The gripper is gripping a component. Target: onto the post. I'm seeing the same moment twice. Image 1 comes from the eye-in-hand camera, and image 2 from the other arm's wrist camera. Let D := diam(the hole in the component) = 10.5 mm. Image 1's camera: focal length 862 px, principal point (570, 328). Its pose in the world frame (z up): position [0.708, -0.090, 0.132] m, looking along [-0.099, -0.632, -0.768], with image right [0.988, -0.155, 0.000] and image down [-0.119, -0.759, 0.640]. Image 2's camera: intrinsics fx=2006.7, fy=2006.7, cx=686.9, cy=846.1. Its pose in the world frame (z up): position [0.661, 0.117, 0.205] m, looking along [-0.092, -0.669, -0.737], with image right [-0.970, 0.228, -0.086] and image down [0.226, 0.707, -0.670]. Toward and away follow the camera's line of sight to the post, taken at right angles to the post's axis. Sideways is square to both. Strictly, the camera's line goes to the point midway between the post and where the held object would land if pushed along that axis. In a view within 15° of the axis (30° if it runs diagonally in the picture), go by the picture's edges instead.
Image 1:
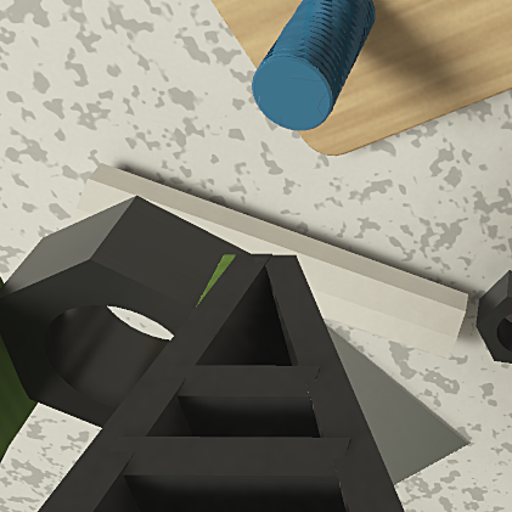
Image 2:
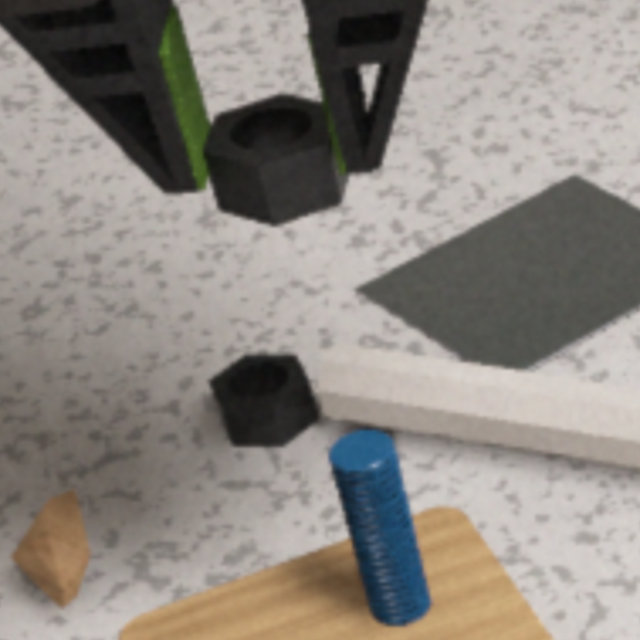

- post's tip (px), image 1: (291, 95)
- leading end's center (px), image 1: (162, 291)
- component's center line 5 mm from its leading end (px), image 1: (139, 330)
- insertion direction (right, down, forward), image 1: [0.00, -0.64, 0.77]
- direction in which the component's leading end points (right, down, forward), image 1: [0.00, -0.64, 0.77]
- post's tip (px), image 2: (361, 448)
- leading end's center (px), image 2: (286, 190)
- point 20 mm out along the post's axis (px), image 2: (331, 330)
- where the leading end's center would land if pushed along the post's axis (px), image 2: (355, 460)
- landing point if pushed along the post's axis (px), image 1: (292, 74)
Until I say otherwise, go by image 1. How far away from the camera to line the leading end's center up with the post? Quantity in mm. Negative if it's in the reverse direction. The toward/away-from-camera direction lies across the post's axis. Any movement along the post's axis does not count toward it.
+2.6
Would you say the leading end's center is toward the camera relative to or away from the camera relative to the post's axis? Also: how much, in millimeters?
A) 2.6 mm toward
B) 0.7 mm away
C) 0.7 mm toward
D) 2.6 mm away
A
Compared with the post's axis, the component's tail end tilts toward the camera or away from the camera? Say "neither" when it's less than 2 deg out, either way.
neither
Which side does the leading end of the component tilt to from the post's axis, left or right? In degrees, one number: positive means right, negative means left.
0.0
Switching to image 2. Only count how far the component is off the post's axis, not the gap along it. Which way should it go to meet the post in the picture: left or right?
Right
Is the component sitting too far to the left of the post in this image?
Yes
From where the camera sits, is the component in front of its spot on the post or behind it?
in front
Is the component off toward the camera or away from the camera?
toward the camera
